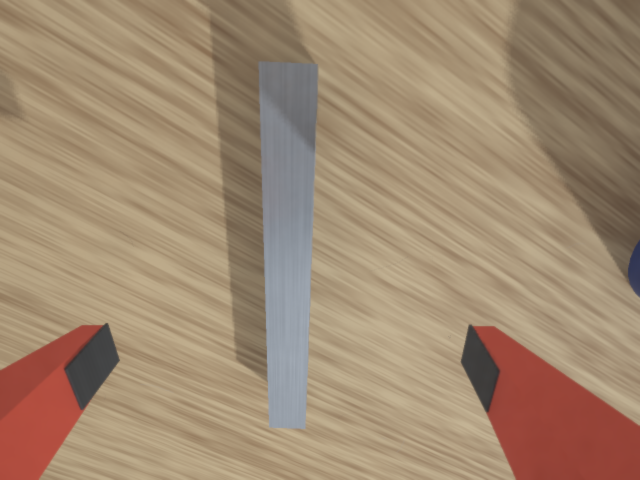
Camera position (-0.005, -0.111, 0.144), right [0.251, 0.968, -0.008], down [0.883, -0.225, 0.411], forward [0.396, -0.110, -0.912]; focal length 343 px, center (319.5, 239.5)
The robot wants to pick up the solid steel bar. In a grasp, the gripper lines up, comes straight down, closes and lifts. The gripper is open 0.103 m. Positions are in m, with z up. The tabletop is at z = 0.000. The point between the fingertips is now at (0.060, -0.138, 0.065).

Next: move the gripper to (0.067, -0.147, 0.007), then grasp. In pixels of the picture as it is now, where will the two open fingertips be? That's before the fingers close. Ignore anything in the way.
(175, 272) and (399, 273)

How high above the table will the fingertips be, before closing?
0.007 m

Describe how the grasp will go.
It's held firmly, and lifts cleanly.

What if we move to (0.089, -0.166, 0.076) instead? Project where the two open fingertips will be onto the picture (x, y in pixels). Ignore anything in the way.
(57, 458) and (392, 460)

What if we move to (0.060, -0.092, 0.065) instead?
(263, 310) and (633, 311)

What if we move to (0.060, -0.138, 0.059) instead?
(124, 329) and (457, 330)
